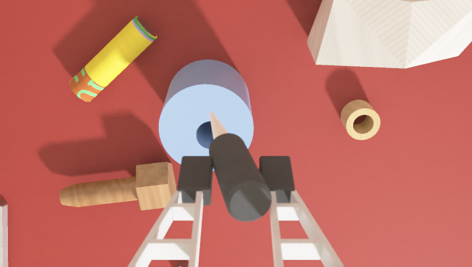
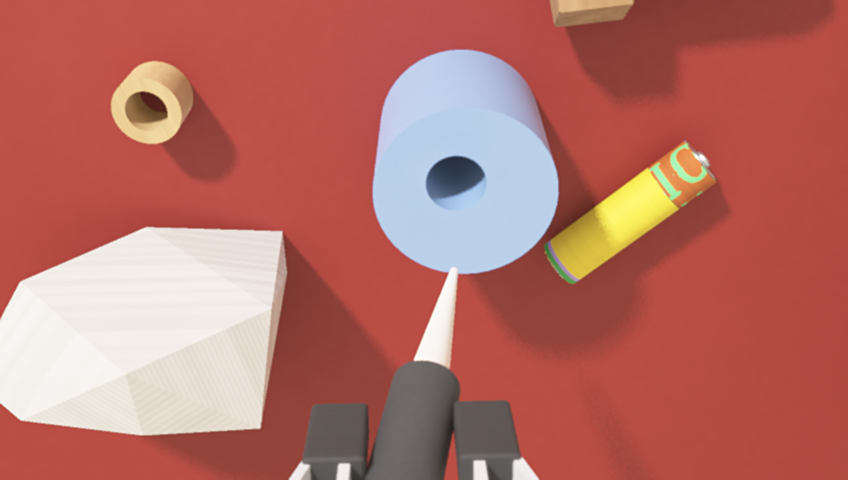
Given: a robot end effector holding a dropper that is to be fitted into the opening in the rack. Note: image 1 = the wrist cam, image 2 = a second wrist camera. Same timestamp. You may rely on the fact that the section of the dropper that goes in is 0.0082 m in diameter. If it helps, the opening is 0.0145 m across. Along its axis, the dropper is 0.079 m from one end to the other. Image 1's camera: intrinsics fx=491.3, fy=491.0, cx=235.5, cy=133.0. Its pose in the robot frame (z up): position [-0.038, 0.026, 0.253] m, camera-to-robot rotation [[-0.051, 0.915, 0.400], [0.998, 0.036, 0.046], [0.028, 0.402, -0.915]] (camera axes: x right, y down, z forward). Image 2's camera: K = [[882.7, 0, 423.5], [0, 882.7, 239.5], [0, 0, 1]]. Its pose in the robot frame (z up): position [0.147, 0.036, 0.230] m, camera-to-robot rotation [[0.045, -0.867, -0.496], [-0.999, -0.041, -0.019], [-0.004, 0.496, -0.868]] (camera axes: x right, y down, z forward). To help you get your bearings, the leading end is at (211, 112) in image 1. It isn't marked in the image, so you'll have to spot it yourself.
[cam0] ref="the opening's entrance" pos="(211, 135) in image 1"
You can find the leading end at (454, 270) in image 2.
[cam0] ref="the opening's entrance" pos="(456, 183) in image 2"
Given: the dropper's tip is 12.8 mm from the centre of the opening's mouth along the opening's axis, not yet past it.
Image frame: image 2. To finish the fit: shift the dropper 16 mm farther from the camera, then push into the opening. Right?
No. That move goes the wrong way. Tilt the dropper's tail end 9° right, pivoting on its leading end. Move the dropper 16 mm closer to the camera. Then push it straight in.
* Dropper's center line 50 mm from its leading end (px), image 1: (231, 161)
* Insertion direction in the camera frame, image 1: [-0.03, -0.40, 0.92]
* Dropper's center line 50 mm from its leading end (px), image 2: (418, 418)
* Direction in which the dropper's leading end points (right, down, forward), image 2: [0.16, -0.52, 0.84]
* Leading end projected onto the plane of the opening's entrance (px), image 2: (452, 243)
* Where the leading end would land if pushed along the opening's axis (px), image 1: (211, 102)
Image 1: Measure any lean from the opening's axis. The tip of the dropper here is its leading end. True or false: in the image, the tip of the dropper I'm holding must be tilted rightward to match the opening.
True
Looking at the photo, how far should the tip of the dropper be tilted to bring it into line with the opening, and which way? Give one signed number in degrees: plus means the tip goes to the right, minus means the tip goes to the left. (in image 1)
9°
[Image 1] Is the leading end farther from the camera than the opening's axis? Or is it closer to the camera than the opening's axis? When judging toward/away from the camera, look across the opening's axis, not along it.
Closer
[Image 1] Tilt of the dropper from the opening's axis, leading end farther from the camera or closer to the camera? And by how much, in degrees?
Farther, 3°
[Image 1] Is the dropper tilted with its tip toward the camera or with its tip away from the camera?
It's tilted 3° with its tip away from the camera.
